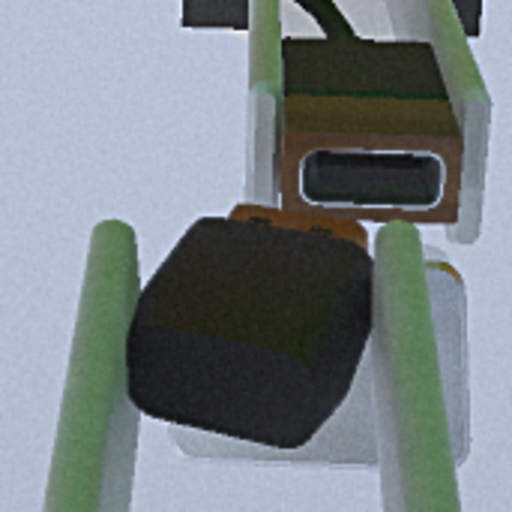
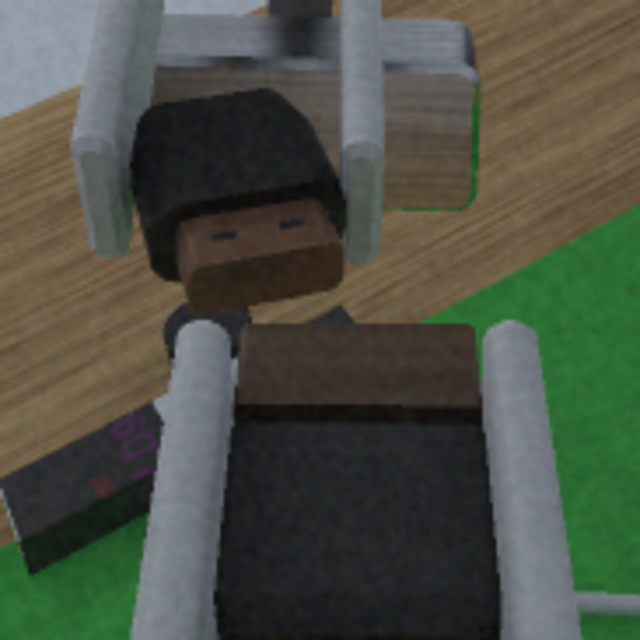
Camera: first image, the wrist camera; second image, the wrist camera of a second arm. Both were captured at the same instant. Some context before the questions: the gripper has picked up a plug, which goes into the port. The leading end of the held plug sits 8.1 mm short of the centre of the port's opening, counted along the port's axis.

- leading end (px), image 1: (299, 237)
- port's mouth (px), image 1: (371, 178)
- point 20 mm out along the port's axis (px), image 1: (393, 306)
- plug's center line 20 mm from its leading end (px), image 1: (235, 352)
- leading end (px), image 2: (267, 278)
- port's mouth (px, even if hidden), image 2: (358, 368)
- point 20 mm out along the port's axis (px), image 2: (358, 197)
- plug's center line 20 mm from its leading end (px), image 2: (221, 153)
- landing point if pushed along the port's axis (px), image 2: (261, 353)
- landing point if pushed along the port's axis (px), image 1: (296, 190)

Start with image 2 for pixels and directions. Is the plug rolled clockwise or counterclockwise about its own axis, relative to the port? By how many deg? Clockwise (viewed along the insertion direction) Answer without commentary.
counterclockwise, 3°

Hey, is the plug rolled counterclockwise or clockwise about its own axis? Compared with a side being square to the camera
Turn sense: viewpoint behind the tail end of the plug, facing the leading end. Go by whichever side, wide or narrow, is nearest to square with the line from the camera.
counterclockwise

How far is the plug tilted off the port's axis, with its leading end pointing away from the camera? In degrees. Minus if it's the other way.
-8

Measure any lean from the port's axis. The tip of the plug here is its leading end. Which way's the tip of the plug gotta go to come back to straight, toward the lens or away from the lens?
Away

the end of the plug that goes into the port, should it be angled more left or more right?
left

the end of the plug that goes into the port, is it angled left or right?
right

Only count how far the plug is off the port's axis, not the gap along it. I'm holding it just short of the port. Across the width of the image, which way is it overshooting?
To the left.

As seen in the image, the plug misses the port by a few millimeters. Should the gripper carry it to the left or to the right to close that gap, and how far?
To the right, 8 mm

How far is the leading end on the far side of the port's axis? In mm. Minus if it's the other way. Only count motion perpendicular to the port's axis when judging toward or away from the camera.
-1
